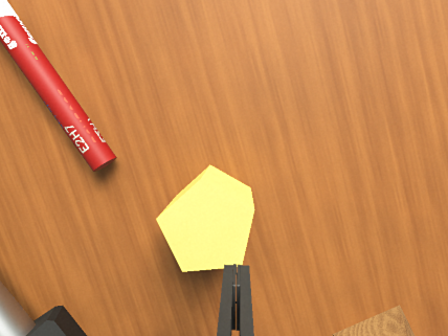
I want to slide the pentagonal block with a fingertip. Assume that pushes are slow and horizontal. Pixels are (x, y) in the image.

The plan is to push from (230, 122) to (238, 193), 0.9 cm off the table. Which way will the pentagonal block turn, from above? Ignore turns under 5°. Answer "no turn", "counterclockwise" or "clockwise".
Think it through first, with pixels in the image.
In the image, it goes mostly down.
The center of mass is at (211, 214). Projected to the push's height, it's at (213, 207).
The push's line passes right of the center of mass.
Pushing down, right of the center of mass, turns it clockwise.
Answer: clockwise
